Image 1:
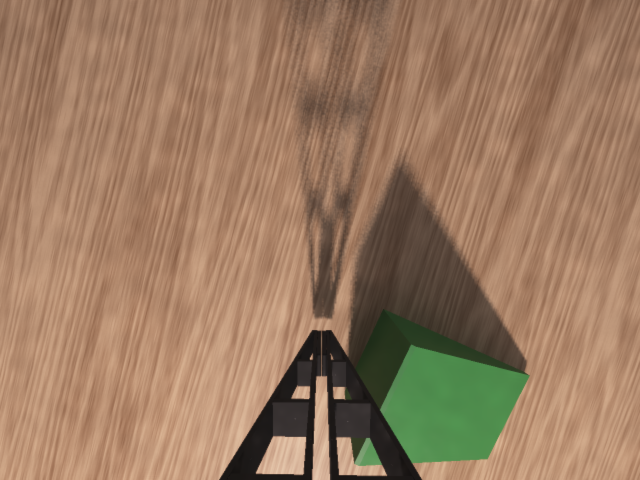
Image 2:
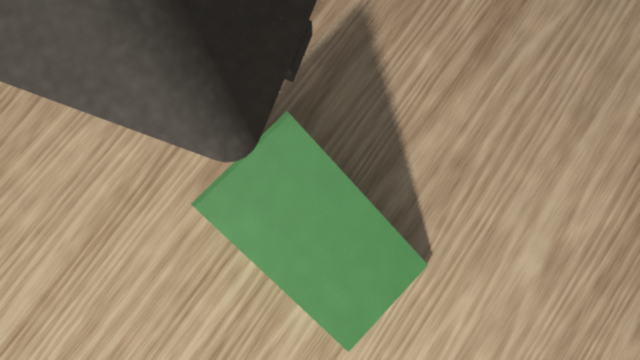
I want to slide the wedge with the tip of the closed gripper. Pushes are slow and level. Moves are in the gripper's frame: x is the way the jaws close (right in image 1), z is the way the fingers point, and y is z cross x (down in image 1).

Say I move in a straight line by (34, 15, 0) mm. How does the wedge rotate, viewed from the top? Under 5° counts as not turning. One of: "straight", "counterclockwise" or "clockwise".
straight

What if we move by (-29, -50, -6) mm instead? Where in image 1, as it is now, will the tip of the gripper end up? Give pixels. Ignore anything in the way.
(260, 242)
